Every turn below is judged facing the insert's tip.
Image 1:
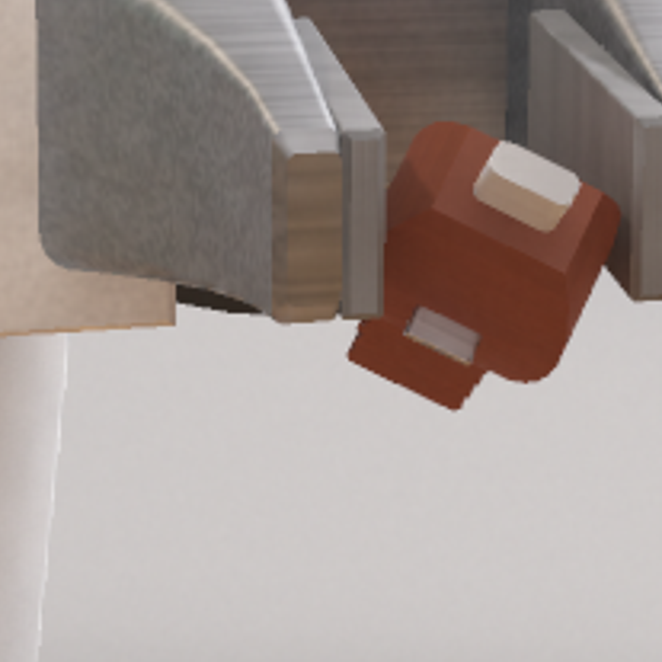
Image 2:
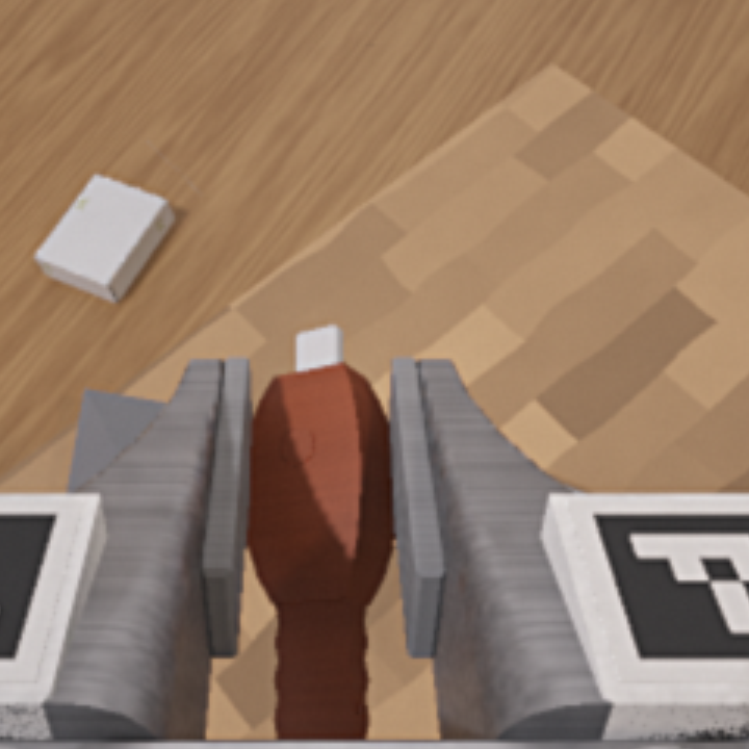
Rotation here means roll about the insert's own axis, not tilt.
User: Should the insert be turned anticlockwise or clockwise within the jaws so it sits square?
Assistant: Anticlockwise
